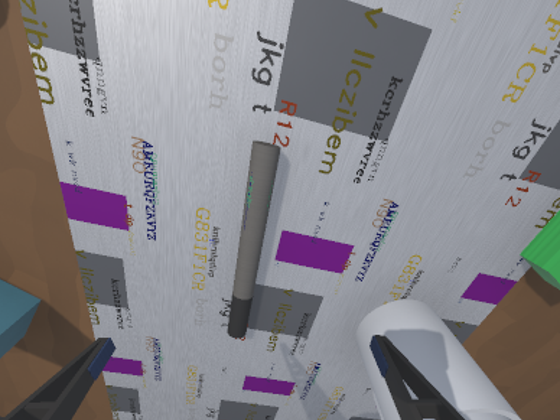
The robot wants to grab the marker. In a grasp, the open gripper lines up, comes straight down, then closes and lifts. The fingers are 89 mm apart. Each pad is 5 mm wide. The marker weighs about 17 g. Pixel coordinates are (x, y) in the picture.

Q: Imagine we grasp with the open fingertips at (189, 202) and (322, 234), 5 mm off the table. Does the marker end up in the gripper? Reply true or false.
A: true
